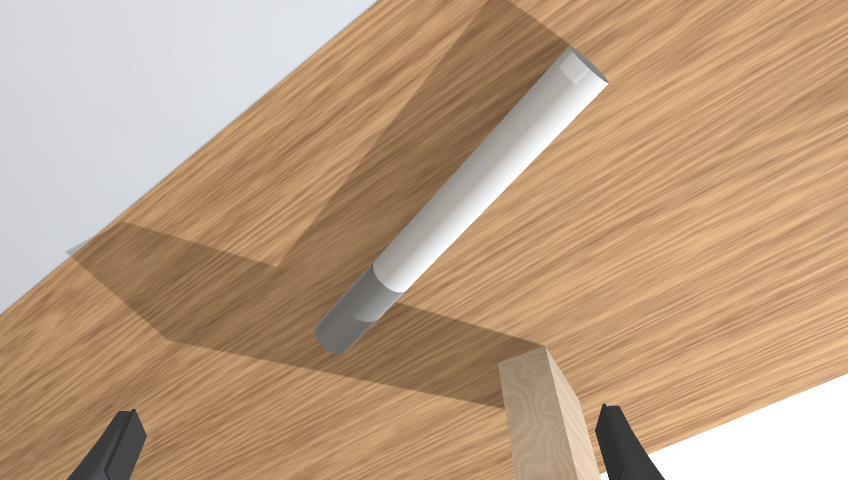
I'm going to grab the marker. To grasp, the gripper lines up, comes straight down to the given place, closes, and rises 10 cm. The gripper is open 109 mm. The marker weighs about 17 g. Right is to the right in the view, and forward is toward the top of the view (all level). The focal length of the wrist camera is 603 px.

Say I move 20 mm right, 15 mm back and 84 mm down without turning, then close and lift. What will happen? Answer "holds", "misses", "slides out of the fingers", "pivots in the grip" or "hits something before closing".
holds

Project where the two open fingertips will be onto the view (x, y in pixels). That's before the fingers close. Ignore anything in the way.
(290, 255) and (587, 253)

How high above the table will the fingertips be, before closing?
6 mm

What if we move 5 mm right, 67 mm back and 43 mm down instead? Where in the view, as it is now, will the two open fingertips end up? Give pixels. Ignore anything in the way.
(251, 437) and (551, 433)

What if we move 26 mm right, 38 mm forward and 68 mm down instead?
(279, 143) and (651, 142)
